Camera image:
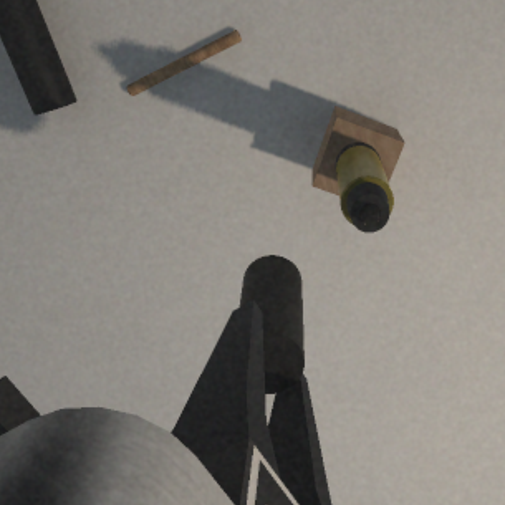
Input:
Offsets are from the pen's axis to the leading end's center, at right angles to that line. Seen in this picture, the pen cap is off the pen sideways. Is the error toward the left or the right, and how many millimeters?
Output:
Toward the left, 30 mm
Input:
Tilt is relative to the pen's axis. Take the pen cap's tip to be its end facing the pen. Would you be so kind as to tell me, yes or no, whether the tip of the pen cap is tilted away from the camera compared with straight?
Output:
No
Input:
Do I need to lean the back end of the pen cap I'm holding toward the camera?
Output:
Yes.
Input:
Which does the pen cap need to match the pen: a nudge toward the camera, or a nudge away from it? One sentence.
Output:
It needs a nudge toward the camera.
